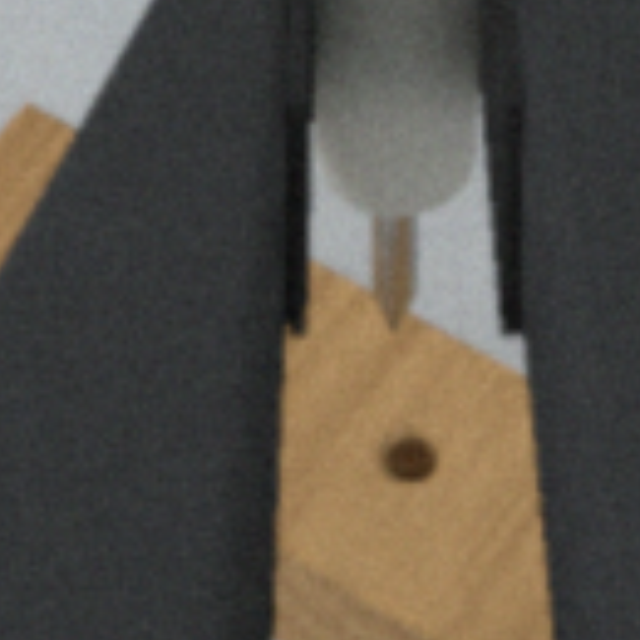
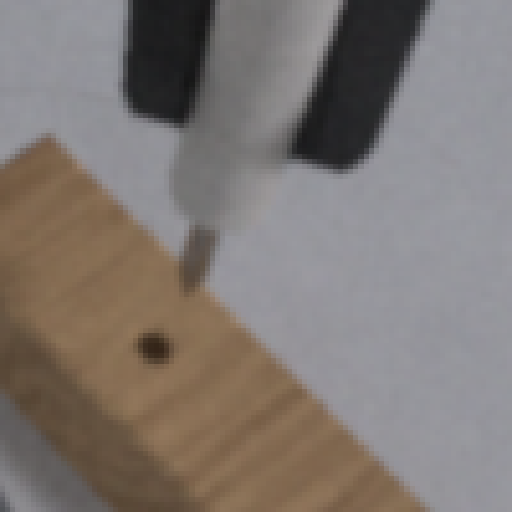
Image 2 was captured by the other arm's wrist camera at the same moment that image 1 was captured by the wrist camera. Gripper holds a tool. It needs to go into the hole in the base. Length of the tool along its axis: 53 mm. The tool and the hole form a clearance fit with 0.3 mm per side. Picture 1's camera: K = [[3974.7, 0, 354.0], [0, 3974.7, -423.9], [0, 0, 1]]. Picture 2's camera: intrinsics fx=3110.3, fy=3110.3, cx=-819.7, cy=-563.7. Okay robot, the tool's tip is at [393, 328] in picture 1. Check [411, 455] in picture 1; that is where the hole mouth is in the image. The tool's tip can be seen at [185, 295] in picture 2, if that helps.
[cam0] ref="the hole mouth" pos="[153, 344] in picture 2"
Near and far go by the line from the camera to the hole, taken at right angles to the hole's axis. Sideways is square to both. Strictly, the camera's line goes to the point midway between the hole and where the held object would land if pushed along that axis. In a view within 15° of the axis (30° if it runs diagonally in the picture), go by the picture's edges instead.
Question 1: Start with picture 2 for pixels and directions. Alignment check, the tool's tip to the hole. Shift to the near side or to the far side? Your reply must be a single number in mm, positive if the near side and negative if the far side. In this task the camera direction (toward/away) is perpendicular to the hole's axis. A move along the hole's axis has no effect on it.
-1.1

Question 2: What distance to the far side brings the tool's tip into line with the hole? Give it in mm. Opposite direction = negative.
1.1

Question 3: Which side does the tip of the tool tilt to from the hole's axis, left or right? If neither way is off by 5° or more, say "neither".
neither

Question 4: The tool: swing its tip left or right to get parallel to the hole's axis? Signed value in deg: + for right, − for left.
-3

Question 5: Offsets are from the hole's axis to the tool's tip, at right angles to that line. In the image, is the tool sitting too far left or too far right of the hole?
Right

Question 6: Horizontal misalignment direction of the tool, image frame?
right
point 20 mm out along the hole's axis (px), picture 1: [394, 247]
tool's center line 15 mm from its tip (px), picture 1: [395, 161]
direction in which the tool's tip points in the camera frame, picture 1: [0.00, 0.70, 0.72]
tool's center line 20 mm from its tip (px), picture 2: [228, 162]
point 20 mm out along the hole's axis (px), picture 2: [208, 222]
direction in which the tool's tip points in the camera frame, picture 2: [0.05, 0.72, 0.69]
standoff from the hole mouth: 10.6 mm
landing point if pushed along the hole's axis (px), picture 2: [157, 358]
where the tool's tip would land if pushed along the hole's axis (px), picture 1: [403, 436]

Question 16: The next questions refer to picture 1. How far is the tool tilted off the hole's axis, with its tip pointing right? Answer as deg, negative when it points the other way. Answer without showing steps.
-3

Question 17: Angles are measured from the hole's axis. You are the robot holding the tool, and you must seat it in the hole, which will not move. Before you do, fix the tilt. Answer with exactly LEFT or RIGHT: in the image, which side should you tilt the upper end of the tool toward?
LEFT
